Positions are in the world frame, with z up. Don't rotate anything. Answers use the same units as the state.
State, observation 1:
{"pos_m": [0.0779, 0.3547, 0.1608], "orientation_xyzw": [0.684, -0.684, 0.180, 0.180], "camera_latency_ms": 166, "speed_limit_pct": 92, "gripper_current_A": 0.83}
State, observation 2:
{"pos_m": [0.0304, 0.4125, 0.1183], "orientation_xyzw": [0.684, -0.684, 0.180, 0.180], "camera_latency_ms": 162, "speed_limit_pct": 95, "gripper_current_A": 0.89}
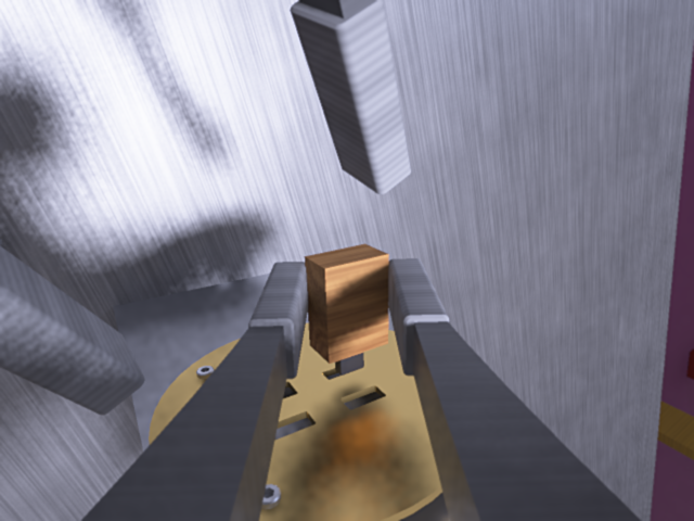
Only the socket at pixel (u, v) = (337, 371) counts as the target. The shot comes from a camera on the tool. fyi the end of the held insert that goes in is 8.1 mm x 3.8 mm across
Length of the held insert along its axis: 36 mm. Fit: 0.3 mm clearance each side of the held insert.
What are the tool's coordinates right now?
[0.0304, 0.4125, 0.1183]
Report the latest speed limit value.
95%
